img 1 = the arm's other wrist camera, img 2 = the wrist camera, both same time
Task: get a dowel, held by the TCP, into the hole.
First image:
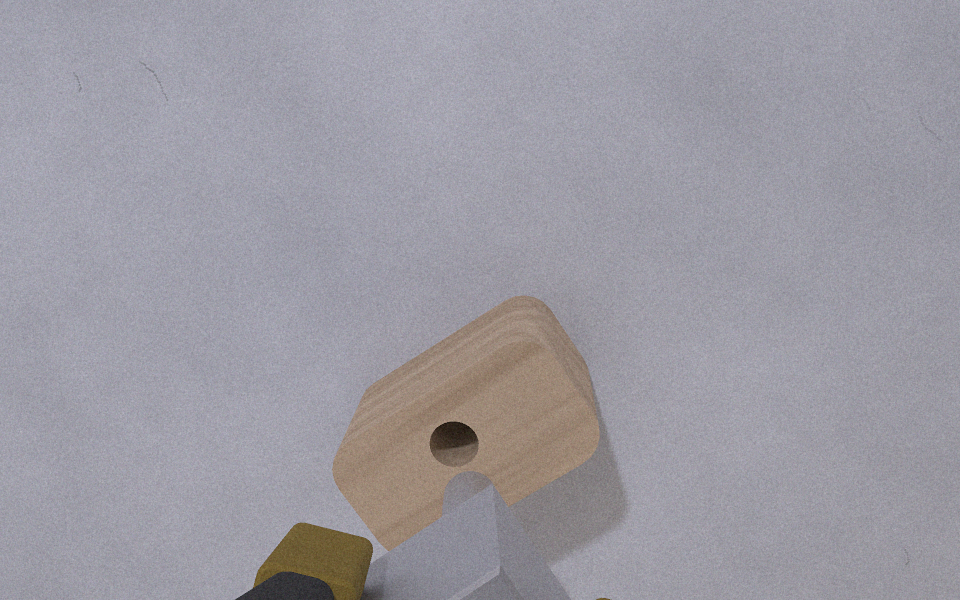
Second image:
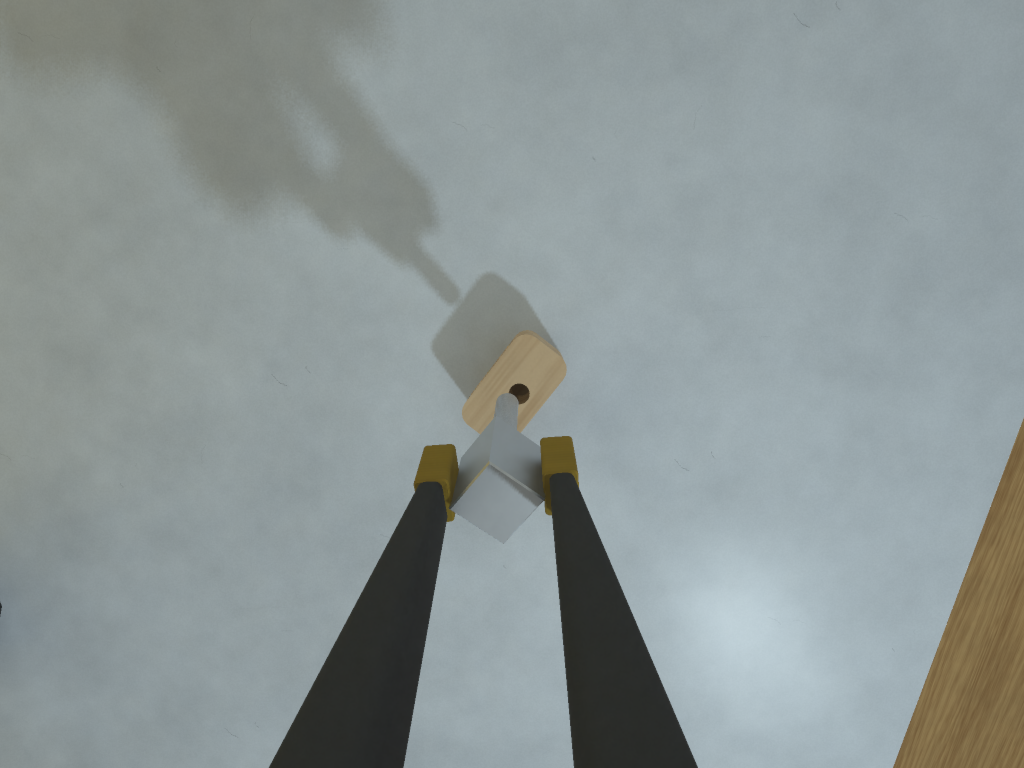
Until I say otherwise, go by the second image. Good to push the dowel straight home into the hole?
Not yet. Swing the dowel's tail end 12° up in the image, pivoting on its leading end. Shift the dowel 4.2 mm right. Then push it straight in.
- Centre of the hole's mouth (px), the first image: (454, 444)
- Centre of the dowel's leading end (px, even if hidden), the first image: (470, 495)
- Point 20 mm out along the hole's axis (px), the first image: (445, 493)
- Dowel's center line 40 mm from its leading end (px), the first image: (470, 581)
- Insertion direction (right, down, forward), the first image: [0.05, -0.26, 0.96]
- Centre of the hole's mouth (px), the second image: (519, 393)
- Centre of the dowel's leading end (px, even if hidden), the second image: (507, 402)
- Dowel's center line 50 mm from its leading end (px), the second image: (500, 464)
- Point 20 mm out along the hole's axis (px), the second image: (517, 402)
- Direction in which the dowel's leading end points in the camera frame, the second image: [0.03, -0.36, 0.93]
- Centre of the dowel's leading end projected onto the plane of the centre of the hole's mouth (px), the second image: (509, 394)
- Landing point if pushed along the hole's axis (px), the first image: (475, 450)
